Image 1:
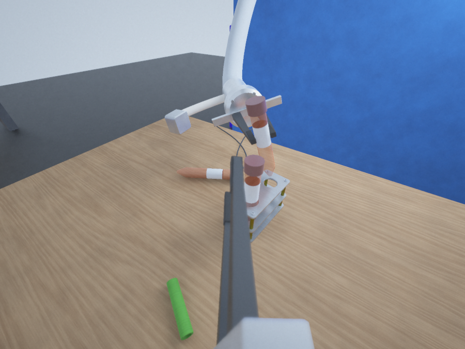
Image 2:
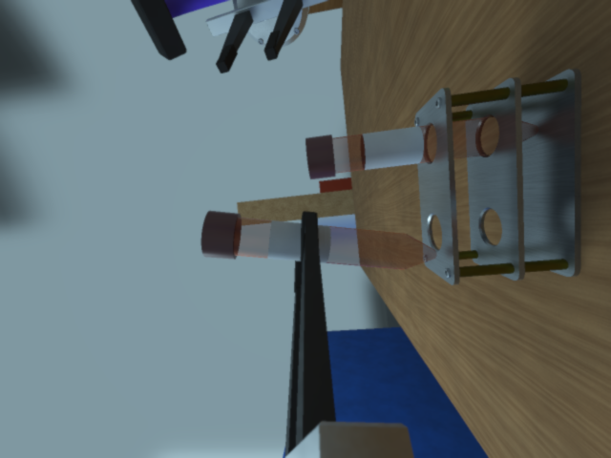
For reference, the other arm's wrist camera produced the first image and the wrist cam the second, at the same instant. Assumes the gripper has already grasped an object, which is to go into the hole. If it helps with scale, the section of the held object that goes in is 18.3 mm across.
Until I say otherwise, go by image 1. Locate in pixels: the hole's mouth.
(270, 182)

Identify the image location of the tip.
(270, 175)

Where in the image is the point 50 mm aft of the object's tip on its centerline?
(264, 147)

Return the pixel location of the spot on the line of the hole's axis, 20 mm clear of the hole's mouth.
(272, 171)

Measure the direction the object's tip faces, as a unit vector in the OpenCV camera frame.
[0.27, 0.72, 0.64]

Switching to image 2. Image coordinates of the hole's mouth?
(434, 232)

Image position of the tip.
(434, 254)

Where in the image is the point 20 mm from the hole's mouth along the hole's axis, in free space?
(395, 235)

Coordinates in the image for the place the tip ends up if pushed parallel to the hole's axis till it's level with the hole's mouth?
(440, 253)

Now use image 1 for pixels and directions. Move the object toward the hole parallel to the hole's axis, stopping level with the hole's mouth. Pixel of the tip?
(269, 177)

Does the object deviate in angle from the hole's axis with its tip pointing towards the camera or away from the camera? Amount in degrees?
away, 7 degrees

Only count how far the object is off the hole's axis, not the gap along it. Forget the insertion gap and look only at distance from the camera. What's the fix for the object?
Move it toward the camera.

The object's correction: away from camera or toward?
Toward the camera.

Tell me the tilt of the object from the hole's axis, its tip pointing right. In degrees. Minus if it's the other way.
15

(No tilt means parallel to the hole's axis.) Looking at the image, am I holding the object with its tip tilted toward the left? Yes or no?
No

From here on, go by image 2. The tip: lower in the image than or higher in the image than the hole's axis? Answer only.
lower

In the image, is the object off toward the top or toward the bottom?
Bottom
